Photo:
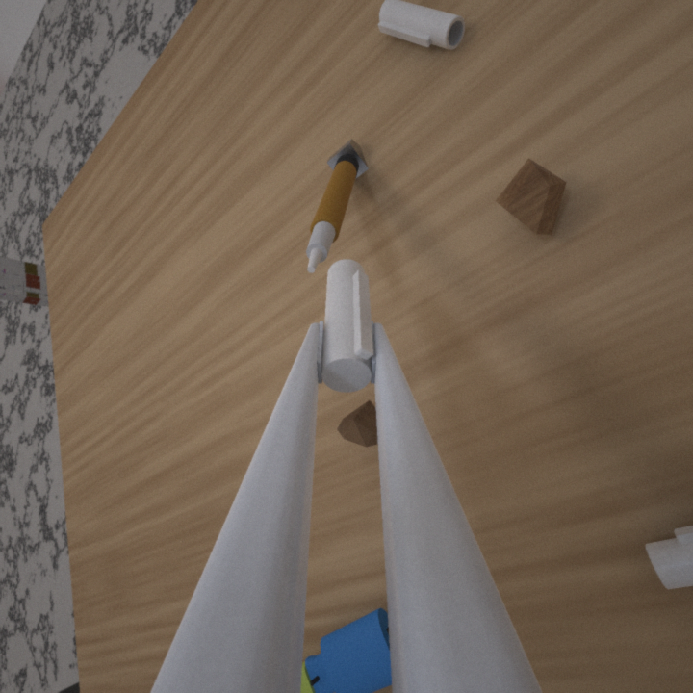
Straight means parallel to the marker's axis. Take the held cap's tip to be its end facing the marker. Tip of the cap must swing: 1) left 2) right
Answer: 2
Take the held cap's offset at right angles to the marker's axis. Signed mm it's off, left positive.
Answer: -11 mm
